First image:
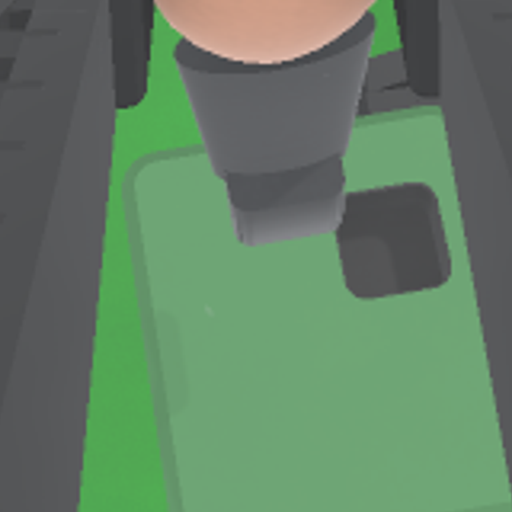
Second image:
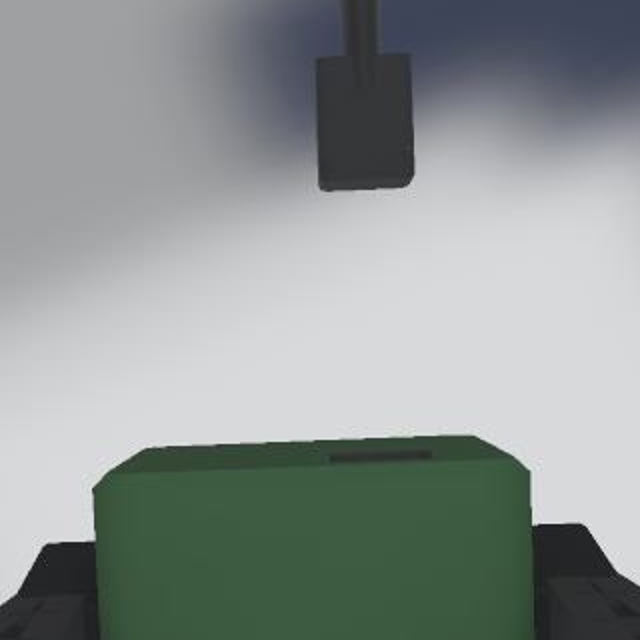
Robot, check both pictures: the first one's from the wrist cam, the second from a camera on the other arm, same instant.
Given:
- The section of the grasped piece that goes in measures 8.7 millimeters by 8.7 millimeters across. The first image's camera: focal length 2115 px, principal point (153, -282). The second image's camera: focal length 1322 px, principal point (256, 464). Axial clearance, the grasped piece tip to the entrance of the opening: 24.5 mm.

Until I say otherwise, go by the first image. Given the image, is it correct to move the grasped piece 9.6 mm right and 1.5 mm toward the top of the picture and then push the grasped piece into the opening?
Yes. It's already straight, so go ahead.
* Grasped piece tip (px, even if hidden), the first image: (281, 186)
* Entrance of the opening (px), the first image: (391, 239)
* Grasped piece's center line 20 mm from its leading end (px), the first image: (278, 111)
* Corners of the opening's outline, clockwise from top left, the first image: (330, 198), (430, 181), (452, 282), (350, 299)
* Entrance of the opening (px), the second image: (381, 455)
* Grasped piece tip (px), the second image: (365, 184)
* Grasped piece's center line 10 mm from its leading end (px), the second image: (361, 75)
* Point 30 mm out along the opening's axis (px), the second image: (369, 106)
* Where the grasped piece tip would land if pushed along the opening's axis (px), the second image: (374, 447)
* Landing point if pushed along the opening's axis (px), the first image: (284, 258)
